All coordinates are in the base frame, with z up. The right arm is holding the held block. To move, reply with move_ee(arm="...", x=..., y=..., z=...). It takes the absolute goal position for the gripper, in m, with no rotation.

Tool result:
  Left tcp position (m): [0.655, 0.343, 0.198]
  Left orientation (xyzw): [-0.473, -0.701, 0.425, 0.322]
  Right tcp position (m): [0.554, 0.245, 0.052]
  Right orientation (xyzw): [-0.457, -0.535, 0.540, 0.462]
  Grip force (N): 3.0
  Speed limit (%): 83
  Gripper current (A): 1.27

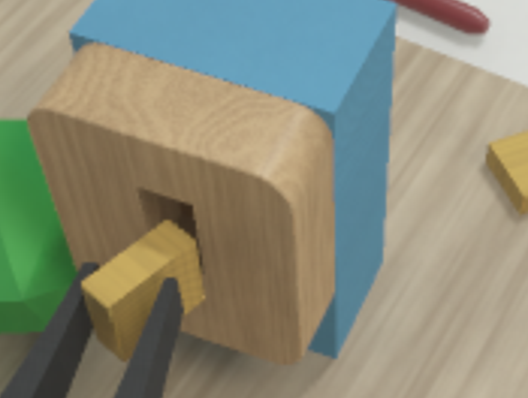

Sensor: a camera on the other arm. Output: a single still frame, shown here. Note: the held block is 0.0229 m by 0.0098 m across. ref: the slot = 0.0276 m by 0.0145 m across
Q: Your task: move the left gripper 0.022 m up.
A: move_ee(arm="left", x=0.655, y=0.343, z=0.220)
